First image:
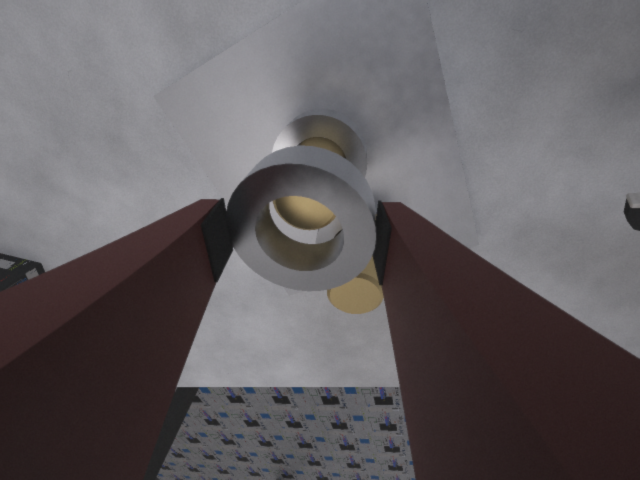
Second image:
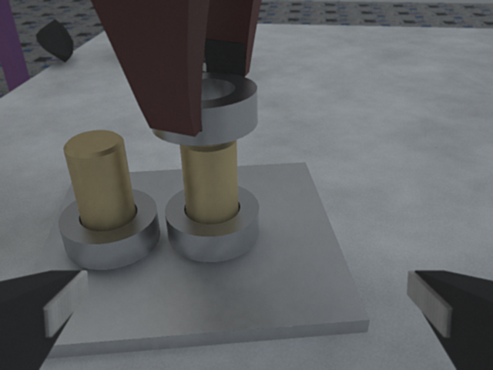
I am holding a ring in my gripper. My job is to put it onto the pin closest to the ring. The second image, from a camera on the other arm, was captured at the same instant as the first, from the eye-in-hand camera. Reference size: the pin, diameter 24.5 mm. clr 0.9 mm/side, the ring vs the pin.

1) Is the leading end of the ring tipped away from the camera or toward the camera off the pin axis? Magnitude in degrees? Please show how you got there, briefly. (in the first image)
Leading end at (308, 211)
10 mm back along its center line: (302, 228)
If it were straight, that would be at (302, 227)
The difference has a component of 1.0 px away from the camera
At about 2.77 px/mm, that's 1.0 / 2.77 = 0.4 mm
Its back end leans asin(0.4 / 10) = 2° that way, so its leading end points toward the camera
Answer: 2° toward
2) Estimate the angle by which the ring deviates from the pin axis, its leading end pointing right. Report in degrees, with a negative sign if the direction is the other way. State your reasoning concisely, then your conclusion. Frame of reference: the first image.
Leading end at (308, 211)
10 mm back along its center line: (302, 228)
If it were straight, that would be at (302, 227)
The difference has a component of 0.5 px left
At about 3.32 px/mm, that's 0.5 / 3.32 = 0.2 mm
Its back end leans asin(0.2 / 10) = 1° that way, so its leading end points right
Answer: 1
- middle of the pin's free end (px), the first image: (305, 202)
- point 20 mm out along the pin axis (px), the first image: (294, 233)
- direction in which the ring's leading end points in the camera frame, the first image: [0.14, -0.57, 0.81]
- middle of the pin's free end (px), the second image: (207, 135)
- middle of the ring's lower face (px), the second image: (204, 123)
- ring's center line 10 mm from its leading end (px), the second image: (203, 100)
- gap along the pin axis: 6.4 mm
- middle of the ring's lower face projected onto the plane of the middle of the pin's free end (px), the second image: (205, 137)
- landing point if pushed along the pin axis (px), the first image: (310, 203)
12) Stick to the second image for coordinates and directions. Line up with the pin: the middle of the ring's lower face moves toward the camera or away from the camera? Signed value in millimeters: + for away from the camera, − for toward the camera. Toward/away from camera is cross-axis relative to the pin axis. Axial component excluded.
1.7
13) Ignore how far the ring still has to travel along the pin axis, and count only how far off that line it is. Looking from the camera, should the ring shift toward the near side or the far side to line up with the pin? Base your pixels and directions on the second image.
Far side
